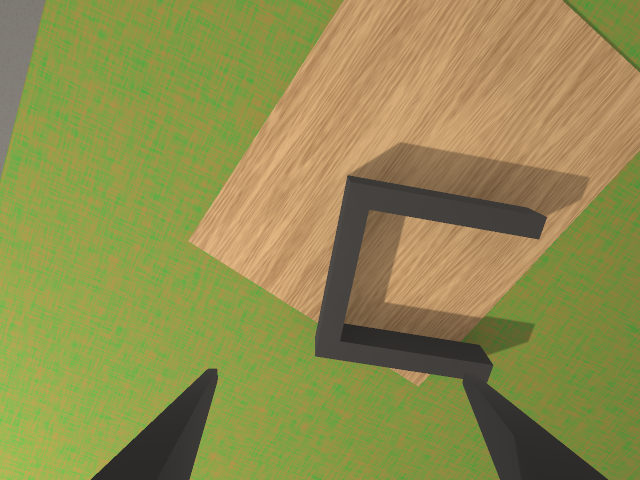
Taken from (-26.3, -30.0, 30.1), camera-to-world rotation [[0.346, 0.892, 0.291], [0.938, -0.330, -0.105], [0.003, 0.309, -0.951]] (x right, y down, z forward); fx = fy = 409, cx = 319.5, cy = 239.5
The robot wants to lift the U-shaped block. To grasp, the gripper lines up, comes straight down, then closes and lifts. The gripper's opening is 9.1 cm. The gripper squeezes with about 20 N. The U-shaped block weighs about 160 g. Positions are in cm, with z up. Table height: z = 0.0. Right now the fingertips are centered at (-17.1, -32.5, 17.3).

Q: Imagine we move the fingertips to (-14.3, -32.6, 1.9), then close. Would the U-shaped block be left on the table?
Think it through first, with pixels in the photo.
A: Open fingertips: (280, 276) and (401, 278)
Their height above the table: 1.9 cm
Way in: clear.
The fingers overlap it by 1.0 cm from their tips.
Width at the pads: 1.7 cm
Once gripped, the pads press on it about 10° from head-on.
Weight: about 160 g
Center of mass: (398, 279), 4.4 cm horizontally from the middle of where it's gripped
The pads can hold that.
Answer: No.

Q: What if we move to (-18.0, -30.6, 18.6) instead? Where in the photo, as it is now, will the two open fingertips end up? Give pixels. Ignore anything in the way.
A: (248, 362) and (524, 366)

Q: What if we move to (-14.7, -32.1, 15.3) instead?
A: (260, 387) and (471, 390)
